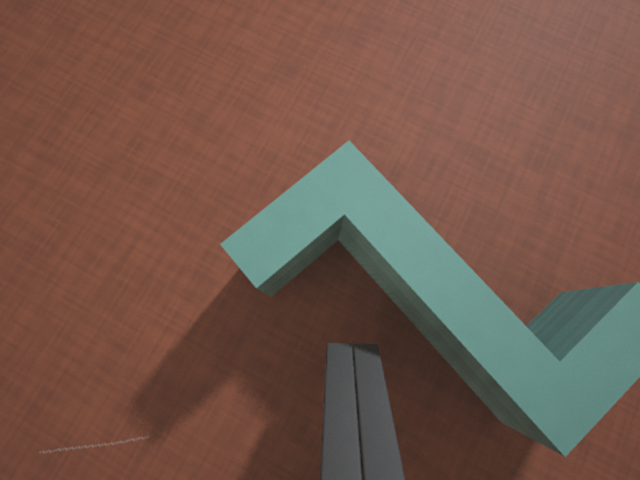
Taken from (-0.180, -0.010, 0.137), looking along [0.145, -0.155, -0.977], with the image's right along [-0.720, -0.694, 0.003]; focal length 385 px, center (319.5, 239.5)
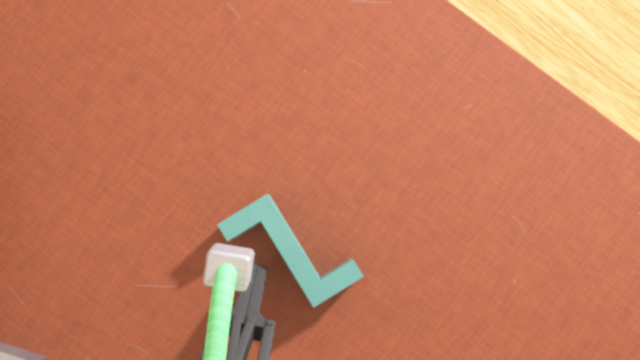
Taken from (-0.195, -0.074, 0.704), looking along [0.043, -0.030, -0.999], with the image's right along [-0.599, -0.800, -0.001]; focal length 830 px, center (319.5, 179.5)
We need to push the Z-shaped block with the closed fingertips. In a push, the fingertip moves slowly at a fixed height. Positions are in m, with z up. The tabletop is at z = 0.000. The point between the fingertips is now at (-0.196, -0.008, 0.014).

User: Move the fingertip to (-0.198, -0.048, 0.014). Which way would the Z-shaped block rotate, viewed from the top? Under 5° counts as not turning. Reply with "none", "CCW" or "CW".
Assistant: none

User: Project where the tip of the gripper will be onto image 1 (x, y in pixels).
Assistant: (442, 277)

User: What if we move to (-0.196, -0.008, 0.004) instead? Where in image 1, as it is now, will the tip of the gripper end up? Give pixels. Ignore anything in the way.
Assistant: (348, 361)
